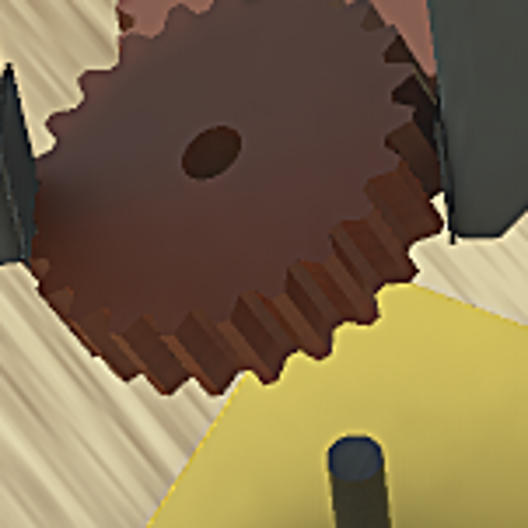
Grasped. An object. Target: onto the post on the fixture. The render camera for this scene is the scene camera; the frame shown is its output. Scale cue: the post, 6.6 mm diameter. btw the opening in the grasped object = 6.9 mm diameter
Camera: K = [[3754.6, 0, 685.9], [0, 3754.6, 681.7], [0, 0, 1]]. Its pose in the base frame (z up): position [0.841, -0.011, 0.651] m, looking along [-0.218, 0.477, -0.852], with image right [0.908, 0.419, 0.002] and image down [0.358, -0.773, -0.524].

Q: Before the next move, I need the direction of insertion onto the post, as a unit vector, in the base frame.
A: [0.00, 0.00, -1.00]
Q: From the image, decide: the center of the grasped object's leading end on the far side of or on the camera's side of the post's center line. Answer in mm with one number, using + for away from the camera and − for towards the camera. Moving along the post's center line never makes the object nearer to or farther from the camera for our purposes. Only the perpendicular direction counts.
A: +5.4
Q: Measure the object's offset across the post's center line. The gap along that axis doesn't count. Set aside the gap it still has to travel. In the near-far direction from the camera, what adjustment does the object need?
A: Move it nearer the camera.
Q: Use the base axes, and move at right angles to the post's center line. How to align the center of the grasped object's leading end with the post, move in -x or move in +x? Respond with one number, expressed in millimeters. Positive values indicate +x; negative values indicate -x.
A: +8.6
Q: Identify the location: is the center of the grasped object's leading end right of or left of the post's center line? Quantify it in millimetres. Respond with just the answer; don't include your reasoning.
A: left, 6.8 mm
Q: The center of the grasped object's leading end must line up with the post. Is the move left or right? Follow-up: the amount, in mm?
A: right, 6.8 mm
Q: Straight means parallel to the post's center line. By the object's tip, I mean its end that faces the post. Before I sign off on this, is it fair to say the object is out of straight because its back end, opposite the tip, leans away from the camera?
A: Yes
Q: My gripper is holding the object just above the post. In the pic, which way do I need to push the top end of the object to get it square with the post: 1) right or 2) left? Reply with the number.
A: 1
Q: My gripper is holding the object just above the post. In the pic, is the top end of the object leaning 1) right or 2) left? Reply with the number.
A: 2
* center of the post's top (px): [354, 457]
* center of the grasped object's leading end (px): [259, 215]
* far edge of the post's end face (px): [351, 434]
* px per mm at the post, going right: 8.8
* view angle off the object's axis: 47°
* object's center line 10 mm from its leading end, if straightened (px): [249, 155]
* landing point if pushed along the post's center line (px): [290, 427]
